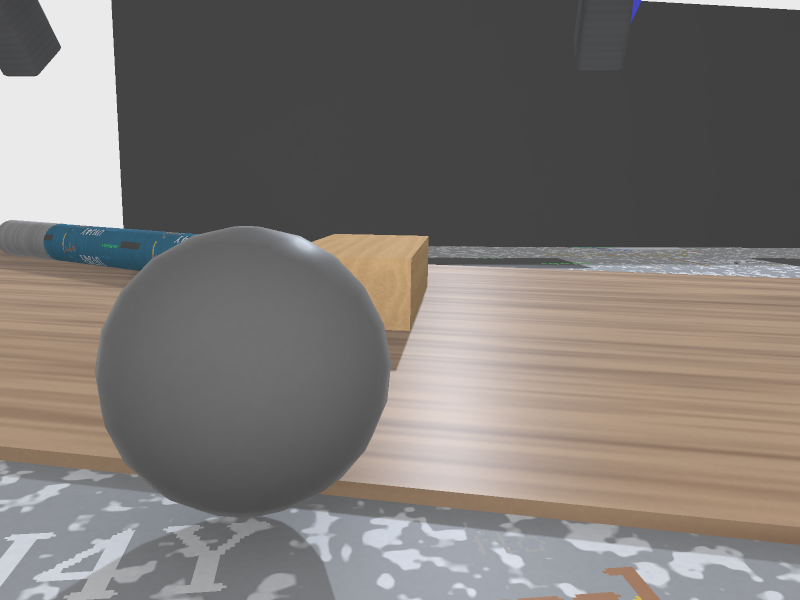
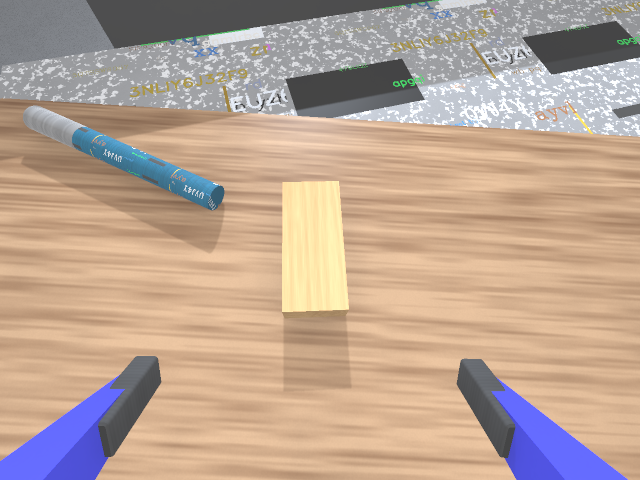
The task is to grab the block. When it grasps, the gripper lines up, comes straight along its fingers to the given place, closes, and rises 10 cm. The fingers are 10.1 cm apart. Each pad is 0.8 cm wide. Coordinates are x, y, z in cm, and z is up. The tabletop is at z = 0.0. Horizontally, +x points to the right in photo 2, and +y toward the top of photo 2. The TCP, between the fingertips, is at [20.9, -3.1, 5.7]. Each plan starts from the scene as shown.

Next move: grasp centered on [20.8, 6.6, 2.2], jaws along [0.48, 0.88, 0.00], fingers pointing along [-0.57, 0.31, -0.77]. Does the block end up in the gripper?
No

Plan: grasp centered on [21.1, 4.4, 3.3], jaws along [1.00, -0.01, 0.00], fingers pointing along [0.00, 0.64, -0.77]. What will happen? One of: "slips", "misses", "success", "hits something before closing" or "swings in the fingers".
misses

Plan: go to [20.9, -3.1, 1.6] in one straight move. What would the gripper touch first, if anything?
Nothing

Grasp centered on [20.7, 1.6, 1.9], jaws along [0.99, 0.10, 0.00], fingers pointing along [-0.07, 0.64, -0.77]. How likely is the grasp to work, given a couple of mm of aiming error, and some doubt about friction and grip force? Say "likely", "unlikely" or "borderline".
borderline

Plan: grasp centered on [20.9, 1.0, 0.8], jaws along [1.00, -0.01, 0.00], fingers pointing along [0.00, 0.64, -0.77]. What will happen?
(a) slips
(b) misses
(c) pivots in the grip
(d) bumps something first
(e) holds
e

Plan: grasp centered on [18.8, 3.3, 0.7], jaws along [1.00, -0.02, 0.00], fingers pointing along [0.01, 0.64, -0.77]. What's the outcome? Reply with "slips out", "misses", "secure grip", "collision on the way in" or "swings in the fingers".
secure grip
